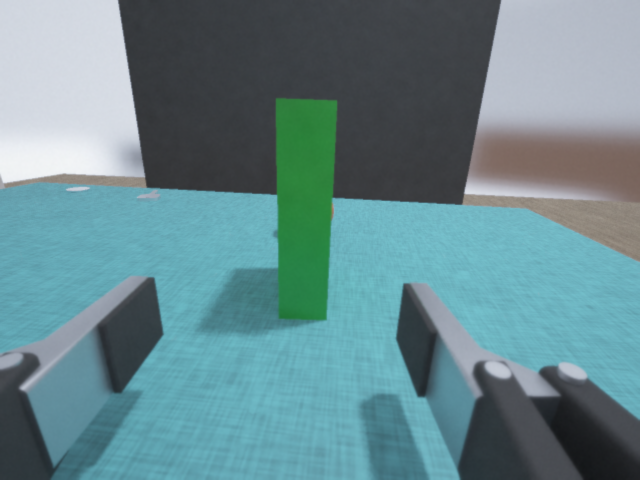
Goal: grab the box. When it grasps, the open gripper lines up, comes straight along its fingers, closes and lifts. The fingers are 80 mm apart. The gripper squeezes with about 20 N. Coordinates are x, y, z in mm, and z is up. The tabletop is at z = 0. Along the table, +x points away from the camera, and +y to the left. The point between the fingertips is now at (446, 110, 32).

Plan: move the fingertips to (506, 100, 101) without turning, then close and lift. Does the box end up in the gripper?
Yes
